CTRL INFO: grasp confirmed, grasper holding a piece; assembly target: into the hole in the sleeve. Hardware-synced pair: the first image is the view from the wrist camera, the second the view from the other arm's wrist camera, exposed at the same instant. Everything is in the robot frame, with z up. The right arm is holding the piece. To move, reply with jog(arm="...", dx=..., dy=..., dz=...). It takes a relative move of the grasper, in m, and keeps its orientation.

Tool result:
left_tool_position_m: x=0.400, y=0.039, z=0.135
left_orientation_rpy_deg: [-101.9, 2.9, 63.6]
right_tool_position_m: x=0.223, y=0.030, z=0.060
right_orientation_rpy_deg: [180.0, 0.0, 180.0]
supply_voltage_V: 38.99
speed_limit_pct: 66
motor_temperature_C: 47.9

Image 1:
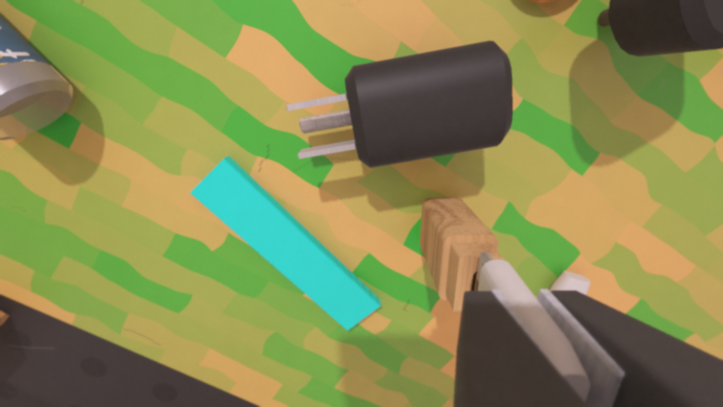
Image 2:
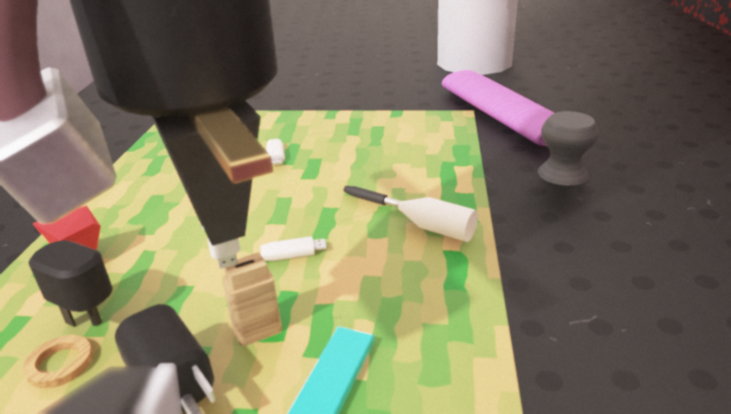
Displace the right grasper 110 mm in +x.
jog(arm="right", dx=0.110, dy=0.000, dz=0.000)
